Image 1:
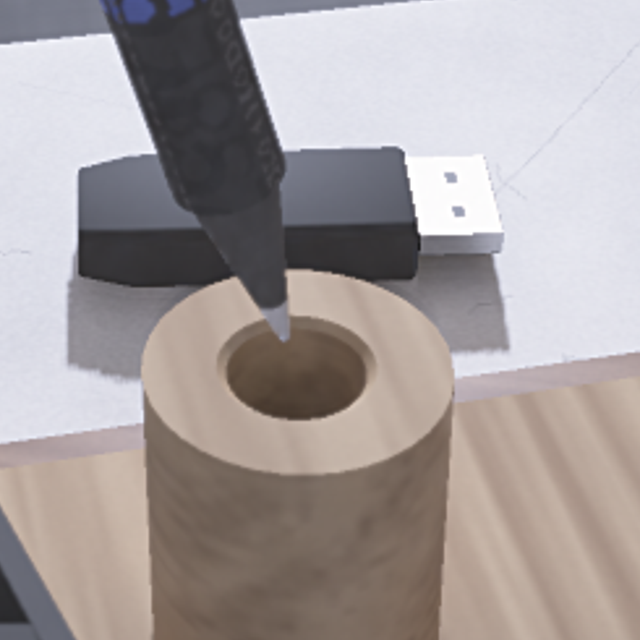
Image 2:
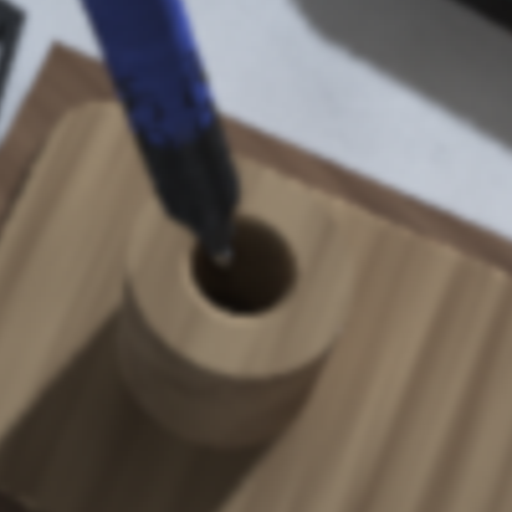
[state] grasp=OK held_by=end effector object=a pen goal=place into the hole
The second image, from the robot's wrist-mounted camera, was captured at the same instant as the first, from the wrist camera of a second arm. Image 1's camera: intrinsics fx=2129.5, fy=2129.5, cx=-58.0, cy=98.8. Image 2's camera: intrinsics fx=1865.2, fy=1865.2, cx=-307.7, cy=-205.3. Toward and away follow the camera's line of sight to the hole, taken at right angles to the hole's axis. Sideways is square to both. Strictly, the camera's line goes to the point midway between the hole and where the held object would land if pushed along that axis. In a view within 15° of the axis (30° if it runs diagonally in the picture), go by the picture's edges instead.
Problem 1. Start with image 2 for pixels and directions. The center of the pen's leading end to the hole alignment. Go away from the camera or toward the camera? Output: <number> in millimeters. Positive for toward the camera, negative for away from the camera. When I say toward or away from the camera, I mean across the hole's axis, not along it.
-2
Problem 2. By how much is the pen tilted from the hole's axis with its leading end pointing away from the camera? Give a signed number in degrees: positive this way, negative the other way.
-2
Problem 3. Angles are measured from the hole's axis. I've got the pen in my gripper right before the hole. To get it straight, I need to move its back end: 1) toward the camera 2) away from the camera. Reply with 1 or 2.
1
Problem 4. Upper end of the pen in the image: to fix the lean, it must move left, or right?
right
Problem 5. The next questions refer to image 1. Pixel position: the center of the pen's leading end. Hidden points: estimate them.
[284, 336]
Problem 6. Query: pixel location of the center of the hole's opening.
[296, 366]
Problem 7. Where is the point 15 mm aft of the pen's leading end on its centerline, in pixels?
[228, 176]
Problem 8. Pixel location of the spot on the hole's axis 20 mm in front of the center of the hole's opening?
[298, 138]
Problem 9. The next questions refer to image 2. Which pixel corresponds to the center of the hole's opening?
[239, 267]
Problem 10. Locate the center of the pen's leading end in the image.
[224, 261]
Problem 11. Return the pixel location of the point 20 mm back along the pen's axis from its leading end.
[190, 165]
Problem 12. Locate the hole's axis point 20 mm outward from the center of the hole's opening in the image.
[261, 194]
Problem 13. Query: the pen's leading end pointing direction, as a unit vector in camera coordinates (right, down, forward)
[0.36, 0.62, 0.70]
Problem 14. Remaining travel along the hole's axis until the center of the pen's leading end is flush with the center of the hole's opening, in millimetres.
5 mm
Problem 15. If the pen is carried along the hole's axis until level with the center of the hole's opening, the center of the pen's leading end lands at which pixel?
[220, 277]
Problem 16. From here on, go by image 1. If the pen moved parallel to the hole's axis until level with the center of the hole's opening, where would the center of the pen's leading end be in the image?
[284, 386]
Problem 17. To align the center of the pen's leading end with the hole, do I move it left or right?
Right
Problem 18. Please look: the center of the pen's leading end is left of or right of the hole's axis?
Left
